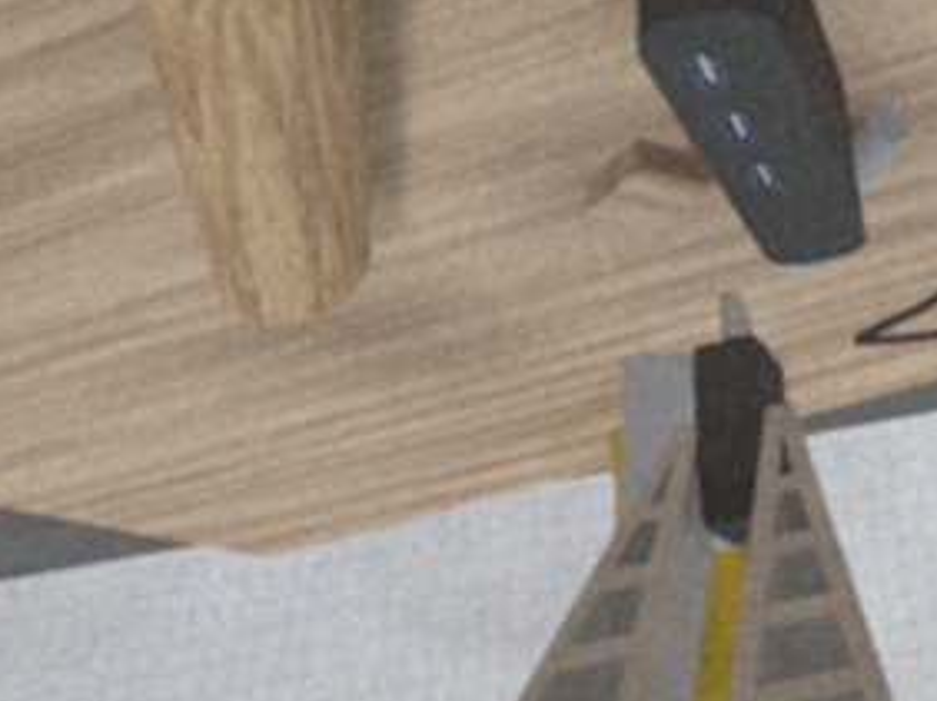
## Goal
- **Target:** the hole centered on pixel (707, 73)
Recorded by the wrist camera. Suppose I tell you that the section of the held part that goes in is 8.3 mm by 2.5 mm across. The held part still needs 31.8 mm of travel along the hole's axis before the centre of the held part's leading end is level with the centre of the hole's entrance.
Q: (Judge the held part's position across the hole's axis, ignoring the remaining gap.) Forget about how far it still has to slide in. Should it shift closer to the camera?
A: Yes
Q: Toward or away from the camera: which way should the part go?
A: Toward the camera
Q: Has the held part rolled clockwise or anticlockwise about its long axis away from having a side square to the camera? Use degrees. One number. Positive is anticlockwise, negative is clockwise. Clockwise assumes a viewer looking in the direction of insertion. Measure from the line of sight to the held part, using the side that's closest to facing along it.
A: 16.0
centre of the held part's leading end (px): (735, 303)
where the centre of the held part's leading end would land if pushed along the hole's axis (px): (721, 97)
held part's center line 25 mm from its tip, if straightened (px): (749, 507)
